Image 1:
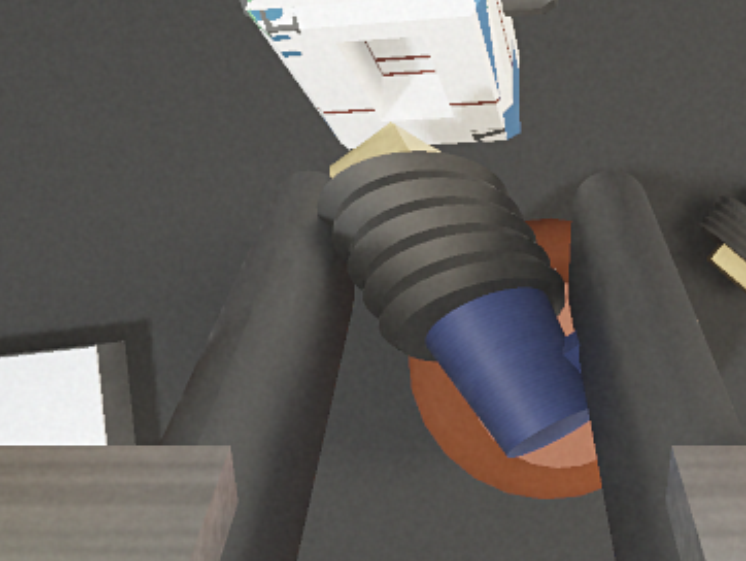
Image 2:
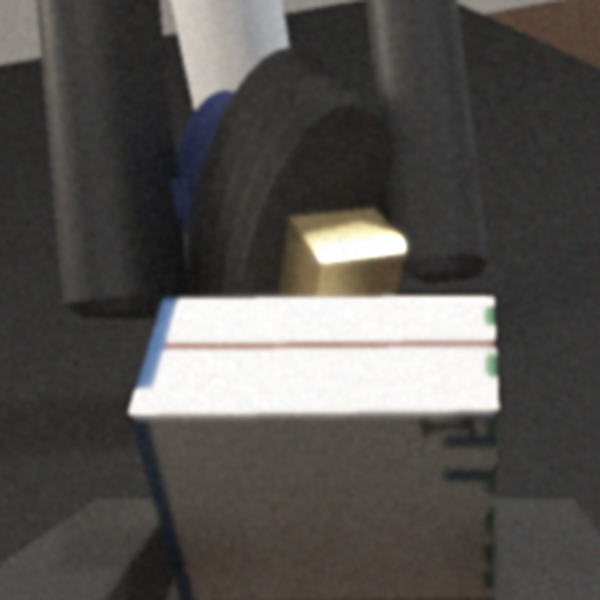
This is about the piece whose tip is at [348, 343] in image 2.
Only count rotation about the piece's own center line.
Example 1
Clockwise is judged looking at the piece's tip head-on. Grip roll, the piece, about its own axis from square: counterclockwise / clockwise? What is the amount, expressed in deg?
23° clockwise
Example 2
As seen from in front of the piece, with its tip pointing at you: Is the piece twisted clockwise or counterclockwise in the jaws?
clockwise
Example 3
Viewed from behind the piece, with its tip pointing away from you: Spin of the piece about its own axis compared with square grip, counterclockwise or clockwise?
counterclockwise
